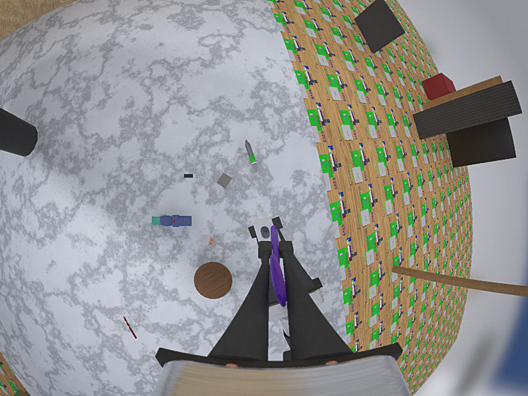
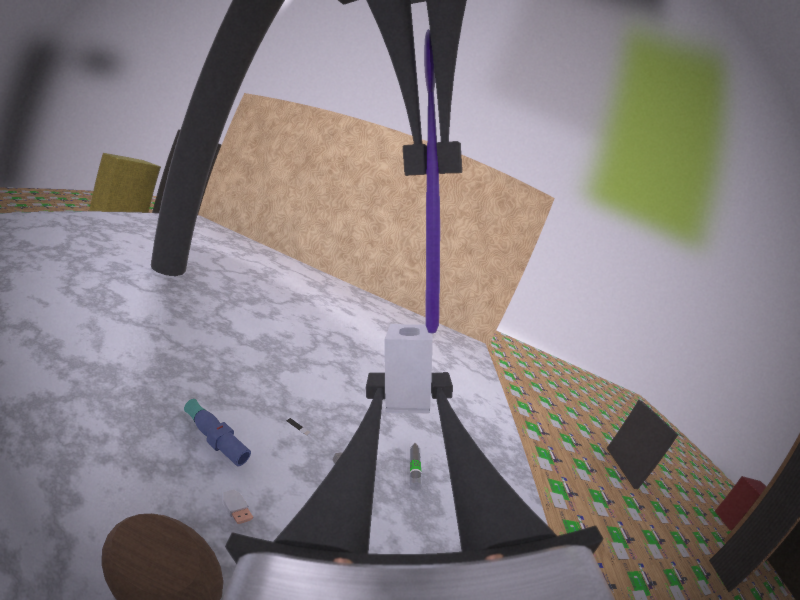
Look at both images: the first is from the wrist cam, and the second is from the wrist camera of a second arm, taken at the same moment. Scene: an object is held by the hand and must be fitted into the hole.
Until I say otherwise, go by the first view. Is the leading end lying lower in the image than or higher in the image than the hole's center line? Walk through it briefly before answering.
Leading end at (274, 229), hole at (265, 232)
Gap along the axis ≈ 0.2 mm
Pushed straight in, it lands at (274, 229)
Its miss has a component of 2.9 px up in the image
Scale that way ≈ 0.81 px/mm
Offset = 2.9 / 0.81 = 3.6 mm
=> Higher

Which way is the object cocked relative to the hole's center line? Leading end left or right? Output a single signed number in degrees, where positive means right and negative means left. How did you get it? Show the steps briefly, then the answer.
Leading end at (274, 229)
50 mm back along its center line: (274, 239)
If it were straight, that would be at (275, 239)
The difference has a component of 0.3 px left
At about 1.03 px/mm, that's 0.3 / 1.03 = 0.3 mm
Its tail end leans asin(0.3 / 50) = 0° that way
=> 0

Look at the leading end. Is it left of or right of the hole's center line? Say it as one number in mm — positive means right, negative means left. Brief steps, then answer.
Leading end at (274, 229), hole at (265, 232)
Gap along the axis ≈ 0.2 mm
Pushed straight in, it lands at (274, 229)
Its miss has a component of 8.8 px right
Scale that way ≈ 0.83 px/mm
Offset = 8.8 / 0.83 = 10.6 mm
=> 10.6
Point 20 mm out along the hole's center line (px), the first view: (264, 236)
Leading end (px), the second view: (432, 331)
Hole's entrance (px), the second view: (409, 331)
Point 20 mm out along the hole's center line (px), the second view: (410, 291)
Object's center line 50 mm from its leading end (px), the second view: (433, 230)
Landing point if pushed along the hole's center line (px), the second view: (432, 331)

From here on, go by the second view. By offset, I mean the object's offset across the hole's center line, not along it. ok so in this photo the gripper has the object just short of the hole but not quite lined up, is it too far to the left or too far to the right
too far to the right

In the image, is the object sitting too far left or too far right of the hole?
Right
